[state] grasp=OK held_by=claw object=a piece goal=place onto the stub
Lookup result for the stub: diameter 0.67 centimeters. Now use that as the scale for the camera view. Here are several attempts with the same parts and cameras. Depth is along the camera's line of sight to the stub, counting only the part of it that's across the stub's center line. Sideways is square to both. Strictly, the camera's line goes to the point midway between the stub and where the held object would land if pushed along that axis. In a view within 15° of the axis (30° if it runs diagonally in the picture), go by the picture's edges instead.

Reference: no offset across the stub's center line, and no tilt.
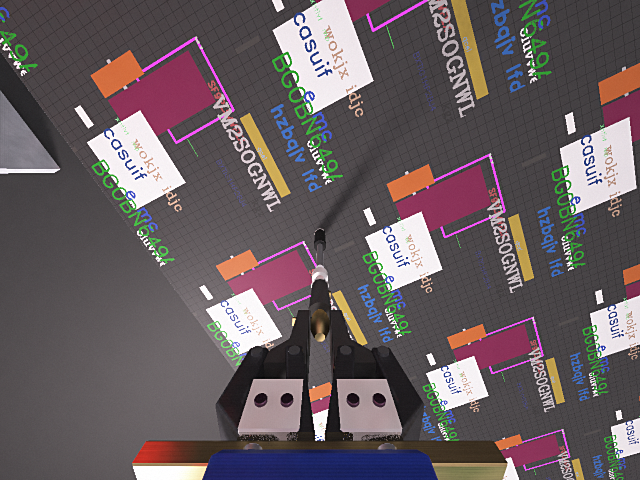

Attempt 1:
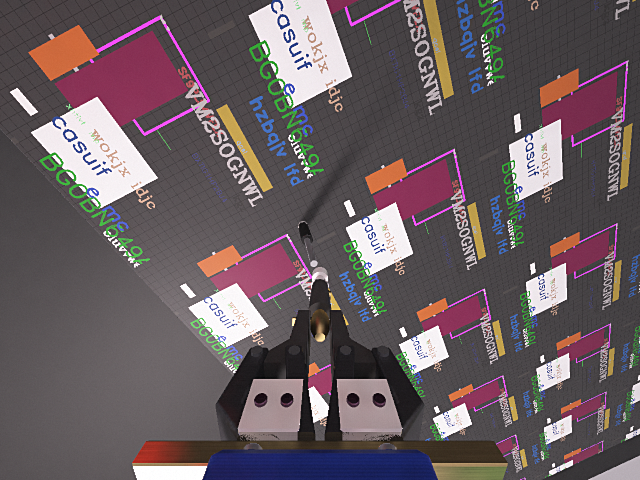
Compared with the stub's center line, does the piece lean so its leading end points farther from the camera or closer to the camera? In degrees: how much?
6° farther

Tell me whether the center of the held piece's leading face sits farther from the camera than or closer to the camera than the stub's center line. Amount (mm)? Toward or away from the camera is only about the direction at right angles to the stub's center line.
2.7 mm closer
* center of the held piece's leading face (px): (319, 273)
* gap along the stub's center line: 25.8 mm

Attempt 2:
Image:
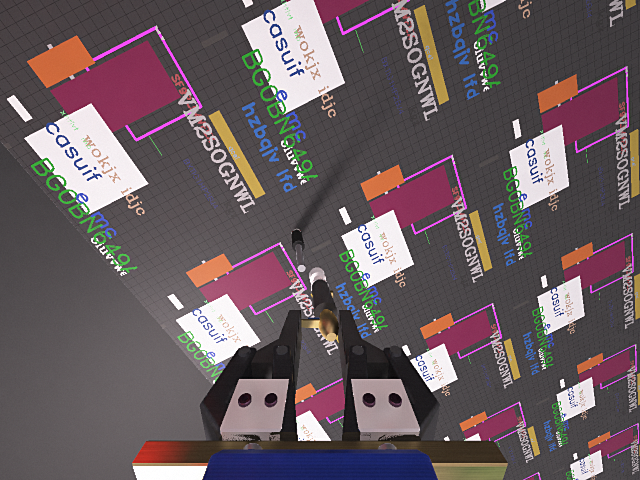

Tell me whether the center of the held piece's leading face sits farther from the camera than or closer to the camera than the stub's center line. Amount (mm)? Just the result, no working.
3.0 mm farther
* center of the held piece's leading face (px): (316, 274)
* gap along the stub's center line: 11.8 mm

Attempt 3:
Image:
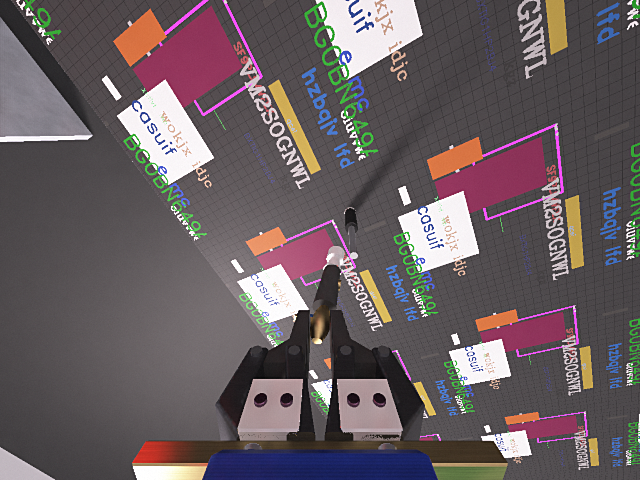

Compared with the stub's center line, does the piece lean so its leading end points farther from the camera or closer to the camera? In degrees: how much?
9° closer

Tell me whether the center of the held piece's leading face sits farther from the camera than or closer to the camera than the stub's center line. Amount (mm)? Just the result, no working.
10.6 mm closer
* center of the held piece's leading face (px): (336, 252)
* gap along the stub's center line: 13.5 mm

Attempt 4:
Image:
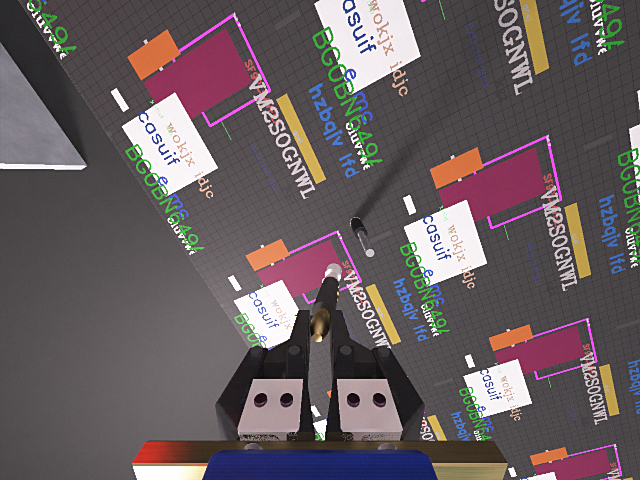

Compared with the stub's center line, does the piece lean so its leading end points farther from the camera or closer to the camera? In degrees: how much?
2° closer

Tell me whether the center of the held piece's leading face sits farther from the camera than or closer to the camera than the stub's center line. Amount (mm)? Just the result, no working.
7.7 mm farther
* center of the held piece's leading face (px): (334, 270)
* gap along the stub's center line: 1.0 mm

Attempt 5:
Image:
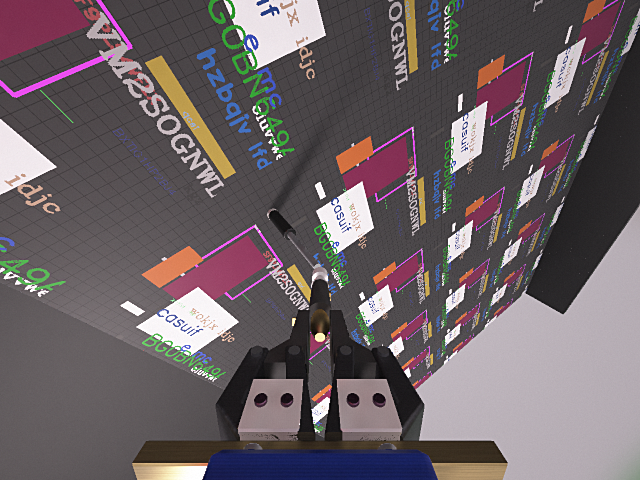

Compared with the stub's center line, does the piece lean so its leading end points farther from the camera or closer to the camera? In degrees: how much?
28° farther

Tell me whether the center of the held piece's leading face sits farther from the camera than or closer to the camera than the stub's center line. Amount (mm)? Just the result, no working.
2.8 mm closer
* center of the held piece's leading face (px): (319, 273)
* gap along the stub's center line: 10.6 mm

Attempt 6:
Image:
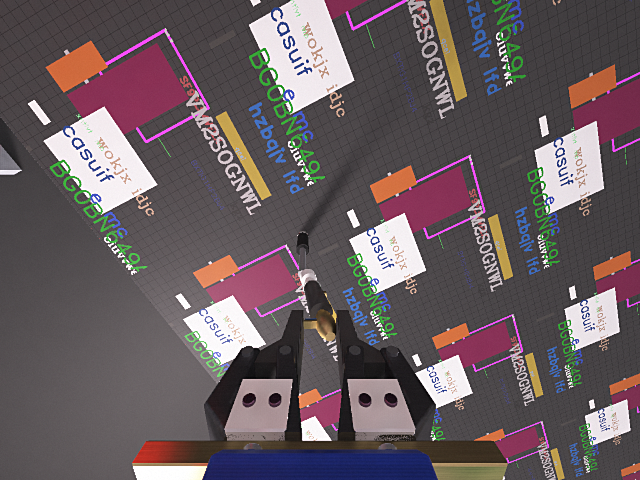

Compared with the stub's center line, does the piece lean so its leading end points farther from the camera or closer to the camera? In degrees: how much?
1° farther

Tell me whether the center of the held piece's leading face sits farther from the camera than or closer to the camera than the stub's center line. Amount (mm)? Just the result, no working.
0.1 mm farther
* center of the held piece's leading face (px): (307, 275)
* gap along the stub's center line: 2.9 mm

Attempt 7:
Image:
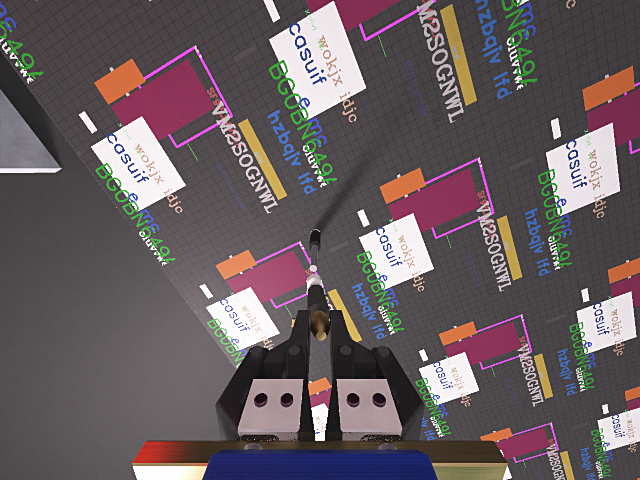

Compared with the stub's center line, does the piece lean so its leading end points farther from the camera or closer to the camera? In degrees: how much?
6° farther

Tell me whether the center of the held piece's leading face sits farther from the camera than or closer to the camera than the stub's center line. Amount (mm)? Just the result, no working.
0.8 mm farther
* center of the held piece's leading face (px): (314, 280)
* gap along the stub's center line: 23.5 mm
